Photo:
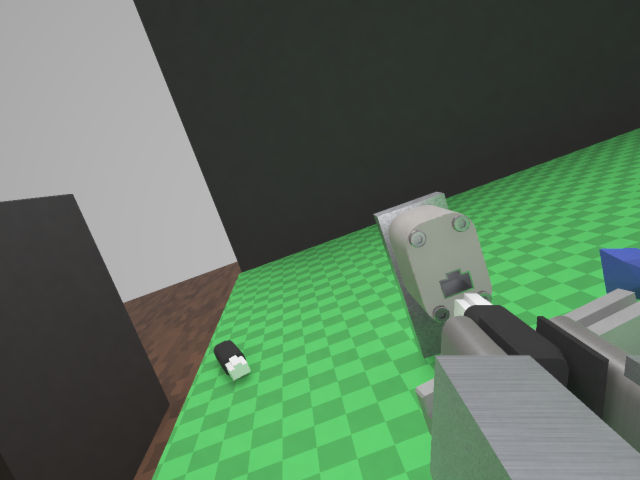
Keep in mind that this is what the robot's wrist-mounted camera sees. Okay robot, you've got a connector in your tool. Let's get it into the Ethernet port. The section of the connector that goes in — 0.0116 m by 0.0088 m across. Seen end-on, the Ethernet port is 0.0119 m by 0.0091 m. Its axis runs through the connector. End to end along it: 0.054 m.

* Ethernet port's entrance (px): (456, 284)
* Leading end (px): (469, 307)
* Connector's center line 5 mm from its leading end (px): (474, 311)
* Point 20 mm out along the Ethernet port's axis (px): (477, 299)
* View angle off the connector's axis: 26 degrees
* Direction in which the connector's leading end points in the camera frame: [0.00, -0.16, 0.99]
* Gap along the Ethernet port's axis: 15.9 mm
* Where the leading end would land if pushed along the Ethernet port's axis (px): (454, 294)
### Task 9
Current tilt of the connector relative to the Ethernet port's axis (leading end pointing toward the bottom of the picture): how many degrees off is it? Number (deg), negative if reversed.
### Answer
1
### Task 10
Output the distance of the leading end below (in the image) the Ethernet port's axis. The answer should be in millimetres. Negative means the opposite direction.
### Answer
4.3
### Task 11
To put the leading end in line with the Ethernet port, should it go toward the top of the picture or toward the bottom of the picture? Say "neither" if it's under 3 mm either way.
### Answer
Up
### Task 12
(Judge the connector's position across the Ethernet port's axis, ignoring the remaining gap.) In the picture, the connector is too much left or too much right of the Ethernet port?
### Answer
Too much left
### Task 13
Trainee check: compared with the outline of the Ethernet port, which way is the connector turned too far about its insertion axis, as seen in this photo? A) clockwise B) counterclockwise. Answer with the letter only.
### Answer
A
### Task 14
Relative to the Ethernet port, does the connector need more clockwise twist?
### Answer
No.
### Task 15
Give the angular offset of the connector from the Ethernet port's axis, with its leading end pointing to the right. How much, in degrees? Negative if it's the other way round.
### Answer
3
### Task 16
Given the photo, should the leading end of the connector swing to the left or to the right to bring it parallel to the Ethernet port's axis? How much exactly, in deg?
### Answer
3 degrees left
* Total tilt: 3 degrees
